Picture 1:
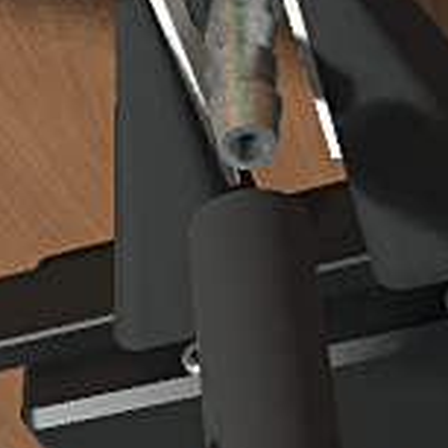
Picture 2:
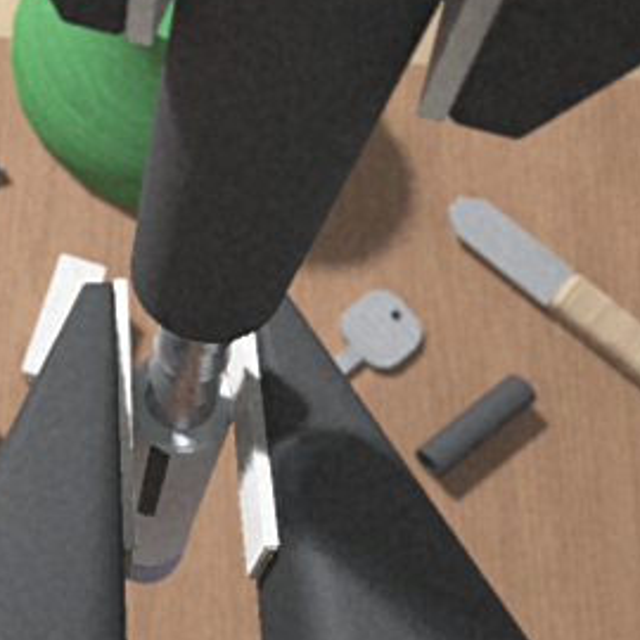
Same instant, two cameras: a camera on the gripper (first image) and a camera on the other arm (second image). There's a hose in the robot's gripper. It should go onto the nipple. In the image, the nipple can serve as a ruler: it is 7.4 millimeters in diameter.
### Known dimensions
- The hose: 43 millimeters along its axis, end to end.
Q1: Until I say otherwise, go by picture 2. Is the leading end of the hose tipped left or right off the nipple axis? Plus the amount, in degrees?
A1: Left, 2 degrees
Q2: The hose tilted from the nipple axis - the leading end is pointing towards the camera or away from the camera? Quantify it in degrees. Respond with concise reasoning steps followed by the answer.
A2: If it were straight, the hose would be seen about 33° from end-on
It's seen about 28° from end-on
Its rear end leans 33 - 28 = 5° towards the camera, so its leading end points away from the camera
Answer: Away, 5 degrees
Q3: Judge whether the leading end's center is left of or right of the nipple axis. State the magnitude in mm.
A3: Left, 0.3 mm
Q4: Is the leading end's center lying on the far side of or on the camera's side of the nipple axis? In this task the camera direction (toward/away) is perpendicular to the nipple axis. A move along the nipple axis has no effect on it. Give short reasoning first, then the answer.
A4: Picture 2: leading end at [207, 272], nipple at [208, 286]
Picture 1: leading end at [248, 226], nipple at [248, 147]
Let g be the gap along the axis, d the offset away from picture 2's camera, and s the offset to the right in picture 2
s ≈ -0.3 mm
In picture 2 it looks 1.0 mm out along the axis: 0.54 g + 0.84 d = 1.0
In picture 1 it looks 7.2 mm out along the axis: 0.69 g - 0.73 d + 0.03 s = 7.2
Solving: g = 7.0 mm, d = -3.3 mm
Answer: Camera's side
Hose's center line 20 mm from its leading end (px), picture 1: [269, 408]
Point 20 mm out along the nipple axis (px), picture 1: [259, 309]
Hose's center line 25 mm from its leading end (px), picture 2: [279, 59]
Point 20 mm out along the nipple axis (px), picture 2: [248, 127]
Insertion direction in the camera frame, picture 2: [-0.01, 0.50, 0.87]
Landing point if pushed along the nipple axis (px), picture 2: [196, 318]
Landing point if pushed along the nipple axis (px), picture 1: [245, 173]
